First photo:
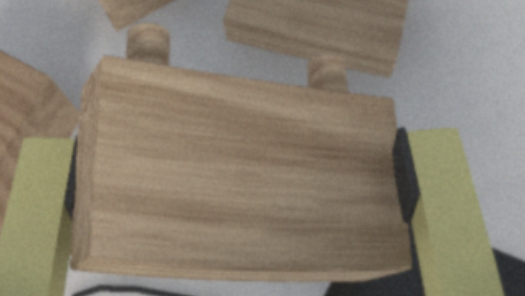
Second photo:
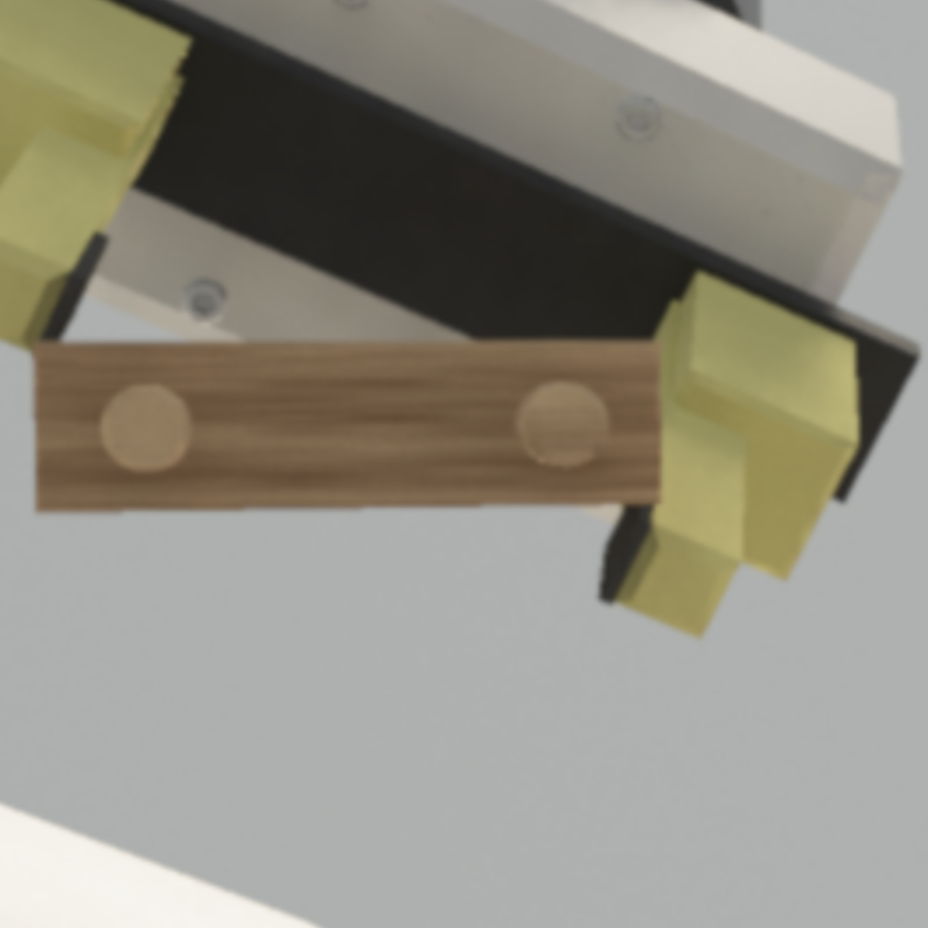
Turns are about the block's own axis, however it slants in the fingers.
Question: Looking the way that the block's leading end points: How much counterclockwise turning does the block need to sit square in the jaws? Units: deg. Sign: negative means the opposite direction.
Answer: 25
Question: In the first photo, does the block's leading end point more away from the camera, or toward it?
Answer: Away
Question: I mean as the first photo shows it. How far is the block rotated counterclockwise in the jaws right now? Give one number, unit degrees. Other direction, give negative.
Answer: -25
